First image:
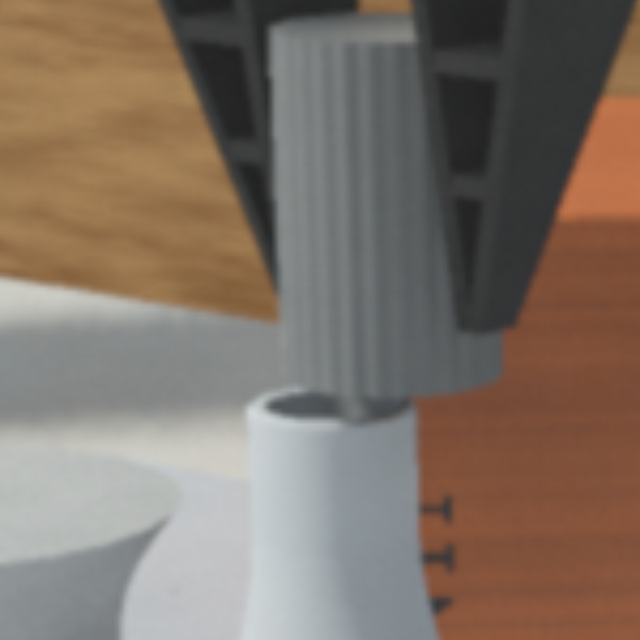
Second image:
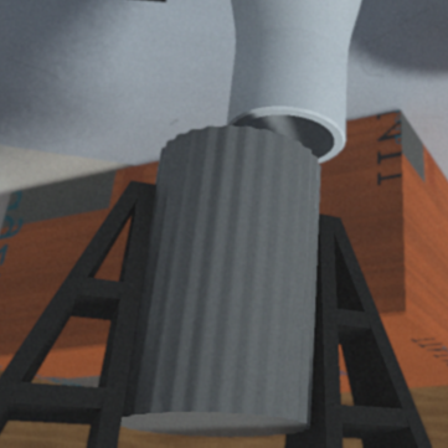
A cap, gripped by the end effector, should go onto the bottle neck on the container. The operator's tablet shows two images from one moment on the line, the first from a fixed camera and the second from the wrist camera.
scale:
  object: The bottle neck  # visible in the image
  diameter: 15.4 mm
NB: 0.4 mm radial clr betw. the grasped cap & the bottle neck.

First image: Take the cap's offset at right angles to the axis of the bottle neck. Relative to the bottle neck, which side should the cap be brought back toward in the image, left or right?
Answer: Left
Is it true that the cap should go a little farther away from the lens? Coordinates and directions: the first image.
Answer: Yes
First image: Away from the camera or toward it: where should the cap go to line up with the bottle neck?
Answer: Away from it
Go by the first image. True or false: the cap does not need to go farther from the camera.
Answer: False
